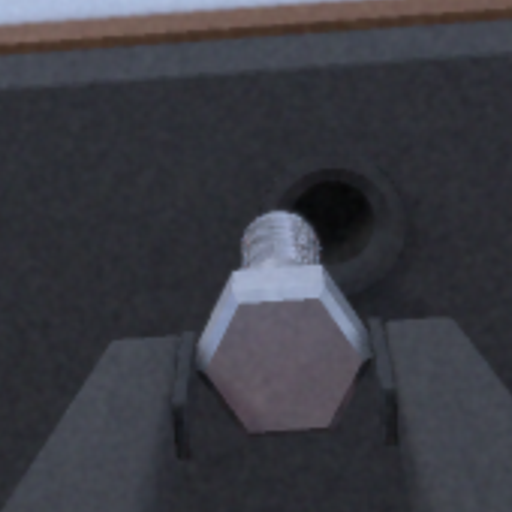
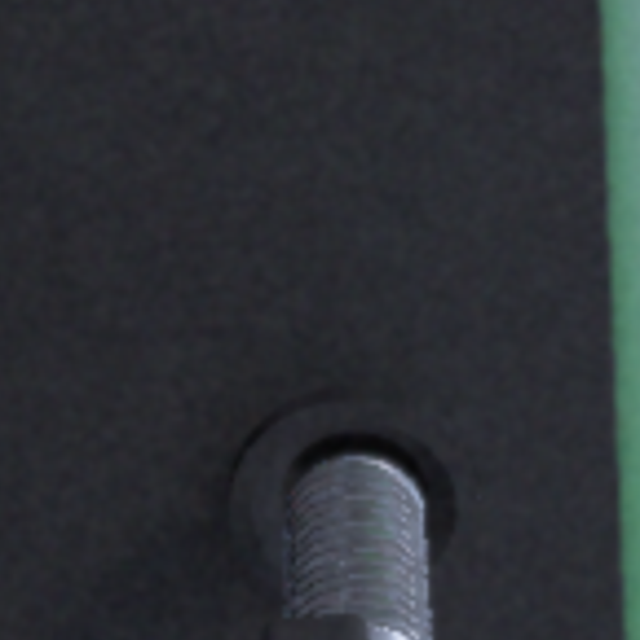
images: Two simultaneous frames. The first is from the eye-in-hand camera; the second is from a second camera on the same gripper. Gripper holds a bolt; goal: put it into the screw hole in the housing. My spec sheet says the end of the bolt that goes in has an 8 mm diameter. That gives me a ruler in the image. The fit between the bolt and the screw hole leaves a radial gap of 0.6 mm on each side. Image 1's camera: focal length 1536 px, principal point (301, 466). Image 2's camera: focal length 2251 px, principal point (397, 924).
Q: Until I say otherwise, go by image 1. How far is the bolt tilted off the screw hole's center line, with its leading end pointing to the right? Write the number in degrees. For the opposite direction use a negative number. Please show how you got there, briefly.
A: Leading end at (280, 249)
30 mm back along its center line: (283, 347)
If it were straight, that would be at (282, 347)
The difference has a component of 0.3 px to the right
At about 12.21 px/mm, that's 0.3 / 12.21 = 0.0 mm
Its back end leans asin(0.0 / 30) = 0° that way
So: 0
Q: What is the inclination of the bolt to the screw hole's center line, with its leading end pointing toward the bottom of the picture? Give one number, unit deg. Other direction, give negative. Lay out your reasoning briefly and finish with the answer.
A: Leading end at (280, 249)
30 mm back along its center line: (283, 347)
If it were straight, that would be at (282, 347)
The difference has a component of 0.0 px toward the top of the picture
At about 11.58 px/mm, that's 0.0 / 11.58 = 0.0 mm
Its back end leans asin(0.0 / 30) = 0° that way
So: 0
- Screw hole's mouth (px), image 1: (332, 227)
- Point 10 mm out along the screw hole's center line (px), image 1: (336, 252)
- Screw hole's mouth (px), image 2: (354, 511)
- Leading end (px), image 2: (354, 513)
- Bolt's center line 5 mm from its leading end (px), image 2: (355, 562)
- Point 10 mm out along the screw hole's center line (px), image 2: (356, 603)
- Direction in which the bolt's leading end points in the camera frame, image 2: [-0.02, -0.68, 0.74]
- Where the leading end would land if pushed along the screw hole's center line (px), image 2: (353, 430)
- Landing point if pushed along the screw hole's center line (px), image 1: (279, 225)
